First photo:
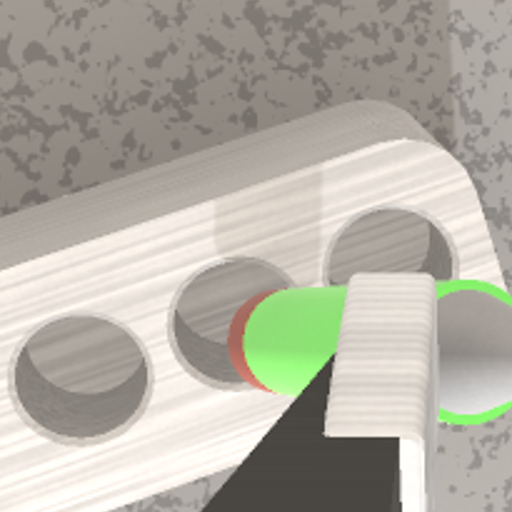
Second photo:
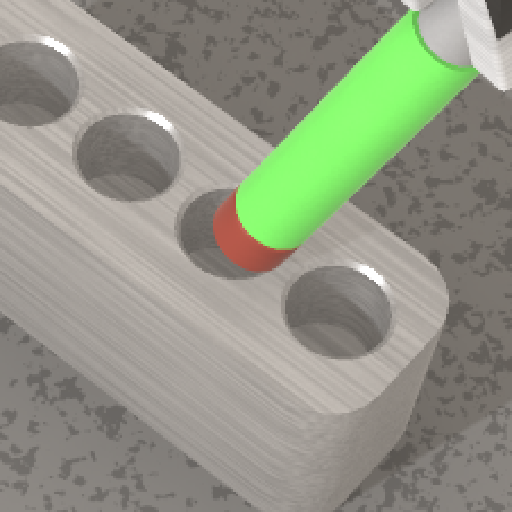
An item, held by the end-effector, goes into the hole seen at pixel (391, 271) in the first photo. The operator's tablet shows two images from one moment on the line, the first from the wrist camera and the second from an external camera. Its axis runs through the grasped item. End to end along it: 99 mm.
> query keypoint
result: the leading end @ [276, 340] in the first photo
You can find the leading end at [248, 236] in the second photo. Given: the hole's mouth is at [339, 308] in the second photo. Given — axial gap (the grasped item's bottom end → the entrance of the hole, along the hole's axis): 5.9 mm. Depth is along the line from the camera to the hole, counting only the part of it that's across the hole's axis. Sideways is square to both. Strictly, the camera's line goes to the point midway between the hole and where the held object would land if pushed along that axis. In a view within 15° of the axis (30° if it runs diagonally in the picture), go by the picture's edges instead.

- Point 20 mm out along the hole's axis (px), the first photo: [412, 306]
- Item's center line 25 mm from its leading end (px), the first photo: [329, 343]
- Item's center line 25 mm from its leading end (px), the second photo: [314, 170]
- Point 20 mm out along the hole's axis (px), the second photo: [357, 249]
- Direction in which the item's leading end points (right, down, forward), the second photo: [-0.36, 0.46, 0.81]
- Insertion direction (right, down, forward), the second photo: [-0.04, 0.53, 0.85]
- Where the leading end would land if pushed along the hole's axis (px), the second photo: [244, 253]
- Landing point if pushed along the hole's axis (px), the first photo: [273, 329]
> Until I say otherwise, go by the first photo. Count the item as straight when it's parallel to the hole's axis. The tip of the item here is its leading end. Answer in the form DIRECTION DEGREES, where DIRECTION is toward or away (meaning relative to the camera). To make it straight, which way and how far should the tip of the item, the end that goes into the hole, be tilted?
toward 10
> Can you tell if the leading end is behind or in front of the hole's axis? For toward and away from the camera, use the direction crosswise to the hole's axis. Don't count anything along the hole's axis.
Behind
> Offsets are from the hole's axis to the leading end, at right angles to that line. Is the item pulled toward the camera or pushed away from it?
pushed
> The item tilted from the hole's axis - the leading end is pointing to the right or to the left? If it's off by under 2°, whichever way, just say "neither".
Left
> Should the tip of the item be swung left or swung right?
It should be swung right.
